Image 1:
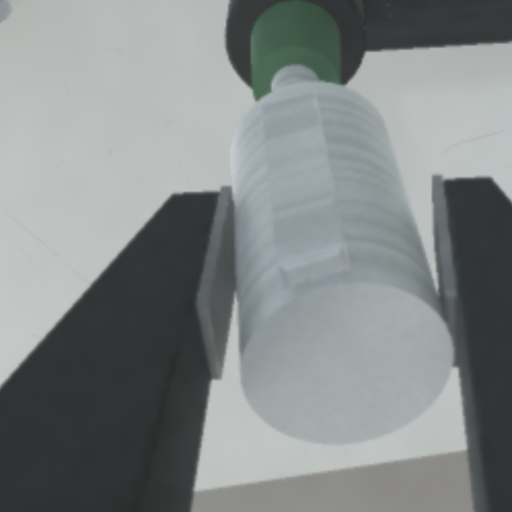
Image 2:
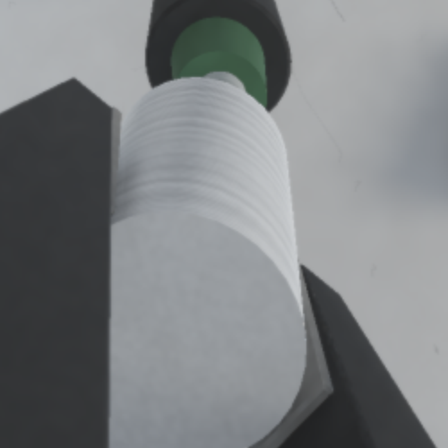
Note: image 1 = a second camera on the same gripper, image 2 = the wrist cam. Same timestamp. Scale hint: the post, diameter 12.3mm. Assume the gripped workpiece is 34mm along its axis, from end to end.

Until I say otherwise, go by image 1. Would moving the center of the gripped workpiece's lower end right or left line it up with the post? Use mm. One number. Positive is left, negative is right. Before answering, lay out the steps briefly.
Leading end at [311, 152], post at [296, 120]
Gap along the axis ≈ 10.4 mm
Pushed straight on, it lands at [310, 106]
Its miss has a component of 14.6 px right
Scale that way ≈ 8.5 px/mm
Offset = 14.6 / 8.5 = 1.7 mm
=> 1.7
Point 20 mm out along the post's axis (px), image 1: [296, 216]
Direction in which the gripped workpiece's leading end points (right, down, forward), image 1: [-0.15, -0.54, 0.83]
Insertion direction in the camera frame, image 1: [-0.07, -0.54, 0.84]
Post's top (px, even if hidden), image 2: [222, 122]
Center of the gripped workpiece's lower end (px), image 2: [199, 161]
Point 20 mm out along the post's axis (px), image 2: [228, 202]
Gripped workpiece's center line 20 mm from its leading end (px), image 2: [188, 246]
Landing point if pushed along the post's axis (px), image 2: [199, 123]
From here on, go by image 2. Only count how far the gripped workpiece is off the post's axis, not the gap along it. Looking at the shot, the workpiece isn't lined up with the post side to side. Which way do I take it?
Right
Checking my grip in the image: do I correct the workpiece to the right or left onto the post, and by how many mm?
Right, 2.6 mm
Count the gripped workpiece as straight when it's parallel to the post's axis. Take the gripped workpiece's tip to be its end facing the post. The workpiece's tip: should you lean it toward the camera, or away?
toward
